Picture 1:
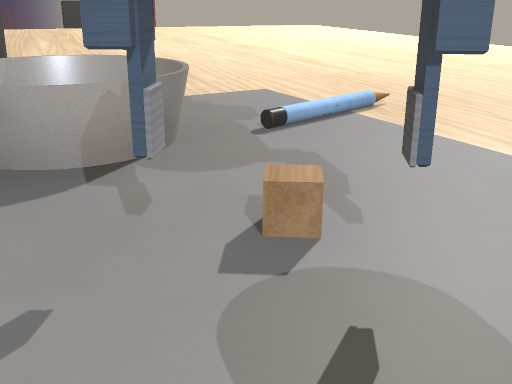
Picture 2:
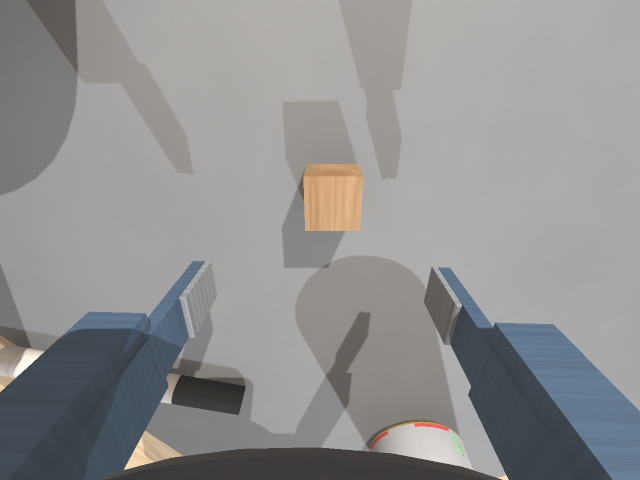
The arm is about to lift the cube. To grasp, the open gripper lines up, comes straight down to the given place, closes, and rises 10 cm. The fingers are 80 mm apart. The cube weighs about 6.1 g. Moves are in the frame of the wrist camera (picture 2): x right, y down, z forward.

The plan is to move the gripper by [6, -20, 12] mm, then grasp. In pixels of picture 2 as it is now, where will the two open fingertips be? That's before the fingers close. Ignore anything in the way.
[239, 227] and [430, 232]

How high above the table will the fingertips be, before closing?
15 mm

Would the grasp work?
Yes

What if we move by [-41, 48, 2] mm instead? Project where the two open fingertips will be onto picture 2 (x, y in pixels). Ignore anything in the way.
[108, 403] and [316, 409]

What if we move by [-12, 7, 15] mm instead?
[198, 290] and [385, 295]
